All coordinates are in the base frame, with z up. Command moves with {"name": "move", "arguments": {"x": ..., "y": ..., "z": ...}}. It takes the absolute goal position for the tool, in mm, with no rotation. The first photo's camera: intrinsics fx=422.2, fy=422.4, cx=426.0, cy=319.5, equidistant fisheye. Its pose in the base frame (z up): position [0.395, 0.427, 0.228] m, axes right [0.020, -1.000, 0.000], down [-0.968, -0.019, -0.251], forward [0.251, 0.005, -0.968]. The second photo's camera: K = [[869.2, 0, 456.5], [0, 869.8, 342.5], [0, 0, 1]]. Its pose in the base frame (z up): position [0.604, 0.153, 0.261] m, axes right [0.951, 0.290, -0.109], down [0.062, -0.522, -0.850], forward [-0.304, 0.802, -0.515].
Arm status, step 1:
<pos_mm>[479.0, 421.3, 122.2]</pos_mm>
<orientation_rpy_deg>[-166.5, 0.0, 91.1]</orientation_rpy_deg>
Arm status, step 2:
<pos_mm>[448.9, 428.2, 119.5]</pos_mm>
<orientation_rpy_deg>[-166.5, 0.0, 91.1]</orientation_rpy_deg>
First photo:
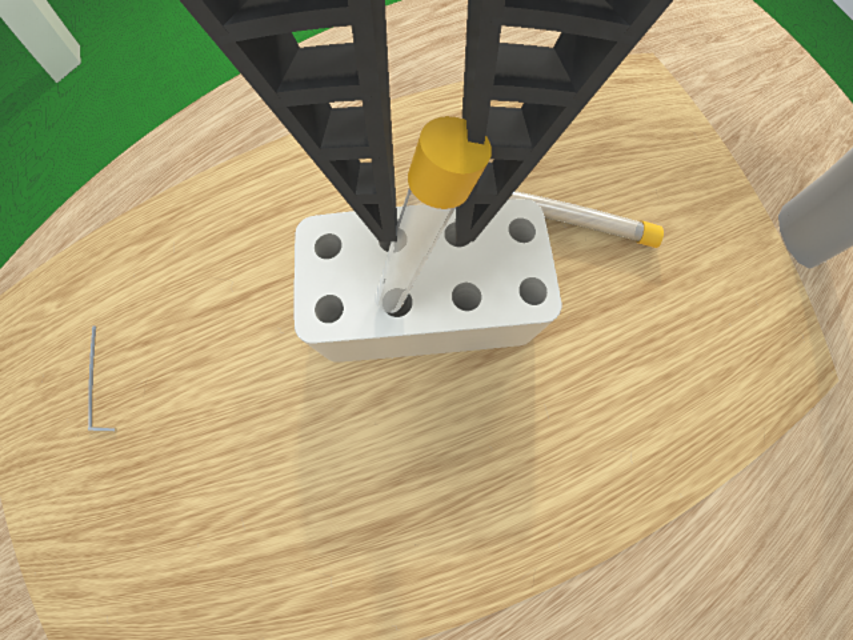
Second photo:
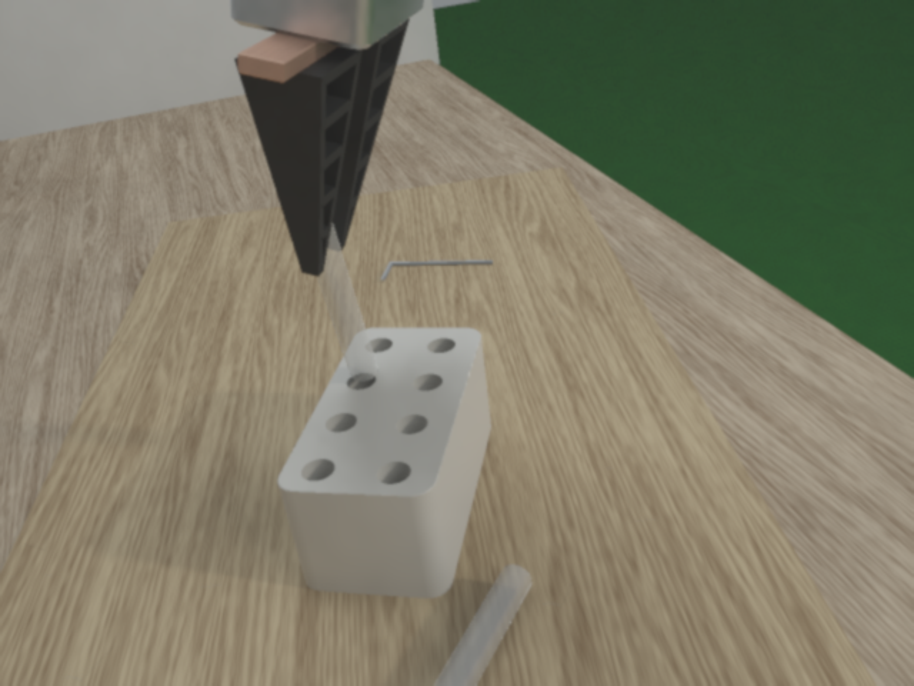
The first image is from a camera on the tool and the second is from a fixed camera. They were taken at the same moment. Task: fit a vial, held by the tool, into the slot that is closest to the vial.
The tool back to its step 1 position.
{"name": "move", "arguments": {"x": 479.0, "y": 421.3, "z": 122.2}}
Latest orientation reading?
[-166.5, 0.0, 91.1]
